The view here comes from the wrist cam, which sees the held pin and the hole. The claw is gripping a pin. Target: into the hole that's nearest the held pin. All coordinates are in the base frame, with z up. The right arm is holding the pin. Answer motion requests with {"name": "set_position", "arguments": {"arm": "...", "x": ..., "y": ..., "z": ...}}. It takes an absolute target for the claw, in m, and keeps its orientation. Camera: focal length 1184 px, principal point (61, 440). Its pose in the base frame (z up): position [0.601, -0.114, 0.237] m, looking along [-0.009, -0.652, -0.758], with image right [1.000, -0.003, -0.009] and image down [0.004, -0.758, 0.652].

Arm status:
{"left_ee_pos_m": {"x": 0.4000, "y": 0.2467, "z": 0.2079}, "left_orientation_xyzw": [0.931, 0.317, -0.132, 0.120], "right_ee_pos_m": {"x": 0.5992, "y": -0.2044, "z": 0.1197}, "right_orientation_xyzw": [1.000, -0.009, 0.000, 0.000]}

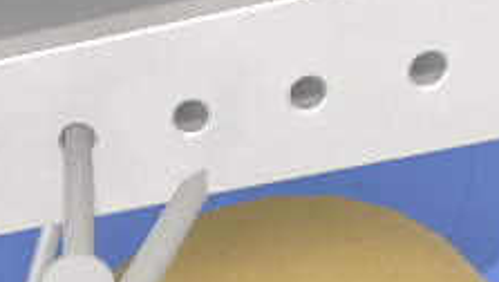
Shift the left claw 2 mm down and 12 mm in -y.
{"name": "set_position", "arguments": {"arm": "left", "x": 0.4000, "y": 0.2347, "z": 0.2059}}
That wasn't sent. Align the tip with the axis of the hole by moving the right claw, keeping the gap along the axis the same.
{"name": "set_position", "arguments": {"arm": "right", "x": 0.5985, "y": -0.2044, "z": 0.1197}}
